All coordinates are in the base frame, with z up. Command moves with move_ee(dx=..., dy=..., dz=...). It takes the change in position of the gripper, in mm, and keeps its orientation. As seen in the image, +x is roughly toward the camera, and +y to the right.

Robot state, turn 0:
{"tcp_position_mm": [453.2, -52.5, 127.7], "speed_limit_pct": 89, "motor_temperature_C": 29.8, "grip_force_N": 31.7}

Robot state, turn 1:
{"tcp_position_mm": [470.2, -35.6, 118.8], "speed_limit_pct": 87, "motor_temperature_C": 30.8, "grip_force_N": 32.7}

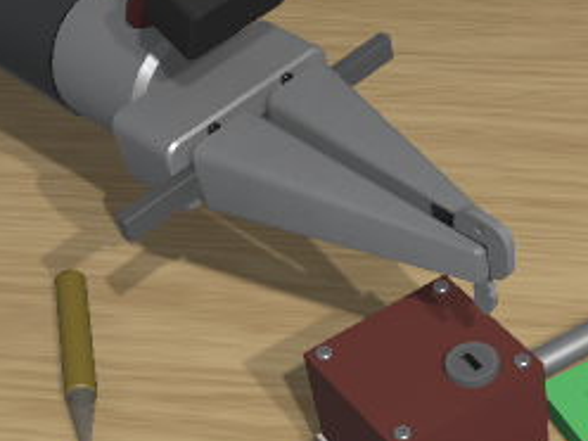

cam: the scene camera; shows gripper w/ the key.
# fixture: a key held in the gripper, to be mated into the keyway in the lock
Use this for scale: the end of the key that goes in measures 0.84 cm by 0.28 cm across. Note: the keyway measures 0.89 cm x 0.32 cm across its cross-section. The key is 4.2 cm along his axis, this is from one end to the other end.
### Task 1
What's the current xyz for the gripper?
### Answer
[470.2, -35.6, 118.8]
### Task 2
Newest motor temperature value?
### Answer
30.8 C
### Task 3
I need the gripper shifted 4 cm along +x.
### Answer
move_ee(dx=40.0, dy=0.0, dz=0.0)
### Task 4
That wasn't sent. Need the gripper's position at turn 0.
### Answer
[453.2, -52.5, 127.7]
